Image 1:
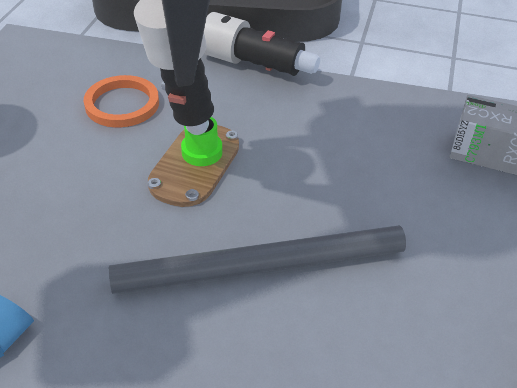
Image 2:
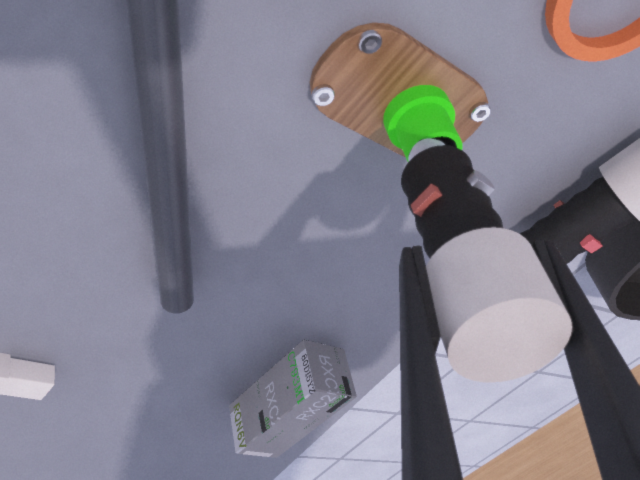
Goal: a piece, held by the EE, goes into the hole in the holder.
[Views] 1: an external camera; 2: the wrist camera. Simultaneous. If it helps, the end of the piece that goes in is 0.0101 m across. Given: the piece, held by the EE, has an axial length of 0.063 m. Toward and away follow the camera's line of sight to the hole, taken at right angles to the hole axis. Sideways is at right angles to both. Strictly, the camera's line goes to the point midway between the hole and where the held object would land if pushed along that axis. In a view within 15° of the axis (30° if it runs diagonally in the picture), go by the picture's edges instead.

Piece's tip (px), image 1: [198, 127]
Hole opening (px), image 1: [200, 124]
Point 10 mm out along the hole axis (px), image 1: [199, 106]
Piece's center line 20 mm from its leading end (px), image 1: [189, 94]
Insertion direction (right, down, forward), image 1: [-0.02, 0.70, 0.71]
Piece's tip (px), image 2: [426, 152]
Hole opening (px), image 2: [435, 153]
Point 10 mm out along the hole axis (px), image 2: [448, 180]
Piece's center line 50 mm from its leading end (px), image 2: [487, 292]
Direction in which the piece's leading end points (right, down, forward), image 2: [-0.12, -0.65, 0.75]
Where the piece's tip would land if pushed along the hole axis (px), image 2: [425, 149]
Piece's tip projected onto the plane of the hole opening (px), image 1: [198, 129]
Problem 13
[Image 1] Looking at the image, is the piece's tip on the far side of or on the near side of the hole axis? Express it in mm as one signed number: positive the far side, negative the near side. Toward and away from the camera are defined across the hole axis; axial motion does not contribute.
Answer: -3
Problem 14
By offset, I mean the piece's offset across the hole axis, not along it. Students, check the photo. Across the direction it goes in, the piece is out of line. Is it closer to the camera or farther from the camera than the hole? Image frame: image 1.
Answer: Closer
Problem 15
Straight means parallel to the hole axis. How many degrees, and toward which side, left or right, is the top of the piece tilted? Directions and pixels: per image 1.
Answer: 8 degrees, left
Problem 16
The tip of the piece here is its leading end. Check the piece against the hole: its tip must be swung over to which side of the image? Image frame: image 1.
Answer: Left
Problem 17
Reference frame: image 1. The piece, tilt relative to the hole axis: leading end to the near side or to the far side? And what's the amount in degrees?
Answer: Far side, 7 deg
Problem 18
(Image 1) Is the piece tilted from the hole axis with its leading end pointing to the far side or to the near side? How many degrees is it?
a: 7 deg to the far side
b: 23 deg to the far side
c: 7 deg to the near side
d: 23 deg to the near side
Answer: a
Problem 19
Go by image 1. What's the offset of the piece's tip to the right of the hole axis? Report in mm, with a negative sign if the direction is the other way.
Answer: -1
